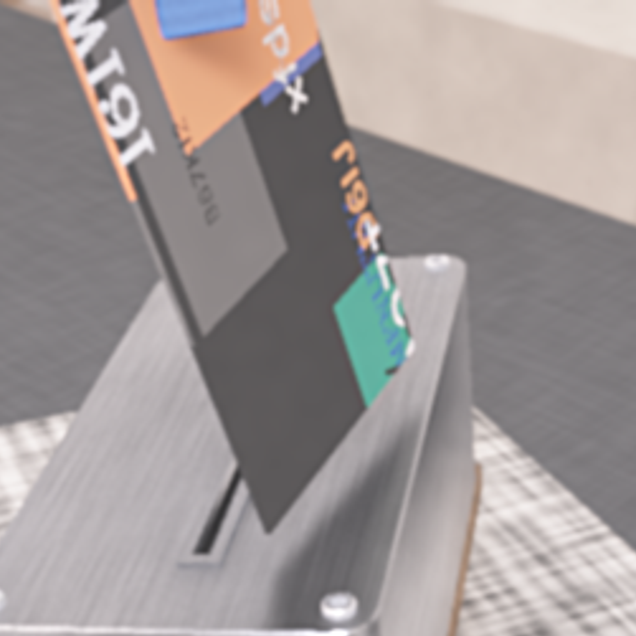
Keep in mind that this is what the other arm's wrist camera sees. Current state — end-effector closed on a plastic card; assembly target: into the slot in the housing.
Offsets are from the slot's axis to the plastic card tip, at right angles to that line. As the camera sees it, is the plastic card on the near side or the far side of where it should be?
the near side
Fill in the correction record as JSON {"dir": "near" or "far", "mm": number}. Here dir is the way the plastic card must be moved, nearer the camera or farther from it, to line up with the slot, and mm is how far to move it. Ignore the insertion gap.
{"dir": "far", "mm": 5.3}
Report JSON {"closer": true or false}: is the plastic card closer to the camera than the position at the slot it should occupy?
{"closer": true}
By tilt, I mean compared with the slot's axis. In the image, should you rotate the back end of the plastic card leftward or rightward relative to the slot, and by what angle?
Rightward, 11°
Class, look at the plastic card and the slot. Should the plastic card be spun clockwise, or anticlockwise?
anticlockwise
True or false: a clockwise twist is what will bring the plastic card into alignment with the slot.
False
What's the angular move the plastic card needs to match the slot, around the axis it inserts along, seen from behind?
16 degrees counterclockwise
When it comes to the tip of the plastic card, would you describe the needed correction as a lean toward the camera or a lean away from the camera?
Away
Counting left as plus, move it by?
16.6 mm
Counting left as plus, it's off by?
-16.6 mm
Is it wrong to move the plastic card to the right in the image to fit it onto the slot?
Yes
